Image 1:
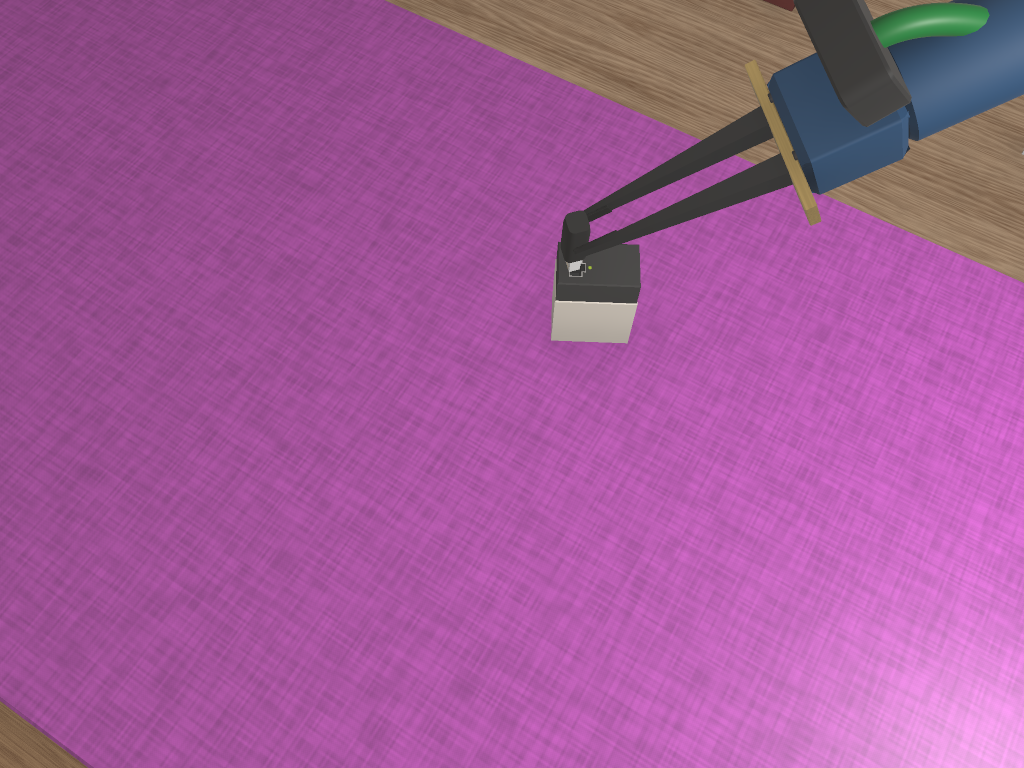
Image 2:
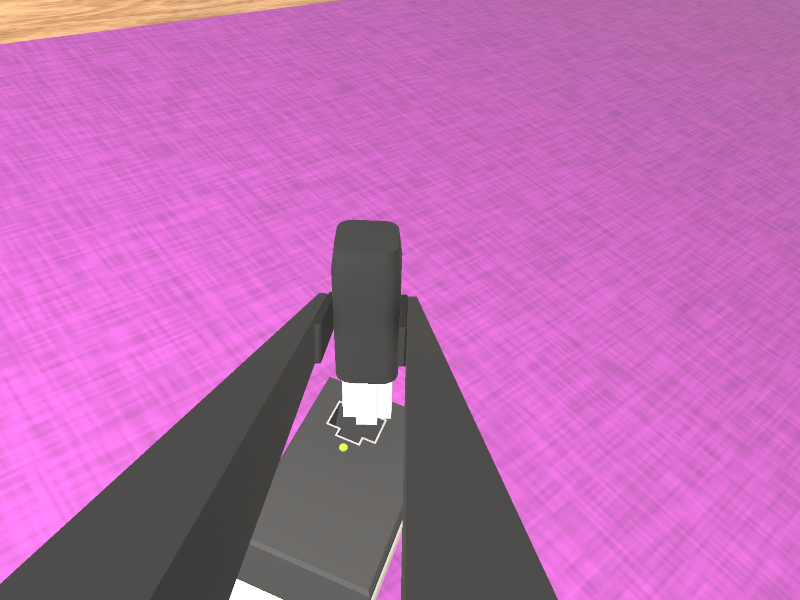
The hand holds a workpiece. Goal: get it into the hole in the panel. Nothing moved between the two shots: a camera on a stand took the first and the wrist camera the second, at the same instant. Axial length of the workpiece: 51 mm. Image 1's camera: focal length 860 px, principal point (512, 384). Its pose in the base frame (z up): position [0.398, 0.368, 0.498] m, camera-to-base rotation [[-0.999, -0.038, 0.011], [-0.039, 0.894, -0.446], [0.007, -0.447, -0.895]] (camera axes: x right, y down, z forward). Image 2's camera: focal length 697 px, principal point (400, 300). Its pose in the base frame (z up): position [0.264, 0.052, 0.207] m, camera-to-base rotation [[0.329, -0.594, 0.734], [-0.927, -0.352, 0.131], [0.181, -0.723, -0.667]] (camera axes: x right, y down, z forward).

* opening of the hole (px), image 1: (575, 267)
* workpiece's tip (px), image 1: (571, 262)
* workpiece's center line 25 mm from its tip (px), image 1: (574, 243)
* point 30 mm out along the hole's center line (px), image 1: (579, 237)
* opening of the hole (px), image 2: (356, 421)
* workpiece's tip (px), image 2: (367, 408)
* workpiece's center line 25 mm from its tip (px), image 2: (367, 332)
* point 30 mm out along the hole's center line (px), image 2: (376, 338)
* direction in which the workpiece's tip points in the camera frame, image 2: [-0.03, 0.77, 0.63]
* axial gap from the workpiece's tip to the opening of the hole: 3.2 mm
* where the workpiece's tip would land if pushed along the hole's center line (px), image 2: (366, 416)
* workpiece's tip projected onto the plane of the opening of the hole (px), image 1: (571, 265)
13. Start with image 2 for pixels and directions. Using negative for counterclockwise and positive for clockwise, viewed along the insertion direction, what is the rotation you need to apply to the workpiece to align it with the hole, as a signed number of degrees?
+18°
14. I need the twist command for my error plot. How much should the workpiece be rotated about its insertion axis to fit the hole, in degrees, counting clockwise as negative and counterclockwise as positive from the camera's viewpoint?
-18°
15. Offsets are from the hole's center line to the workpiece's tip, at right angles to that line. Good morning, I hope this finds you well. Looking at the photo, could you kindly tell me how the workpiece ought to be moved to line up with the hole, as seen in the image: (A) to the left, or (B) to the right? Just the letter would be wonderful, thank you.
A
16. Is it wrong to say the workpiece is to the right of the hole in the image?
No
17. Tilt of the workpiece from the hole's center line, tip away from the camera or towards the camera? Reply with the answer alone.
towards
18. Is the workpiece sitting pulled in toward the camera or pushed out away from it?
Pushed out away from the camera, 2.4 mm.
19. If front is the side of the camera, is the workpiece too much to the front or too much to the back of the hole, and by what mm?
Too much to the back, 2.4 mm.
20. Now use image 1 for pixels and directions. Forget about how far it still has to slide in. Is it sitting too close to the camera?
No
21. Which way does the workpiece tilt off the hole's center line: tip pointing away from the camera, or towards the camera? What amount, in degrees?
away, 9°
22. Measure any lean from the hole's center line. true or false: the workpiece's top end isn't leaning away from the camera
true
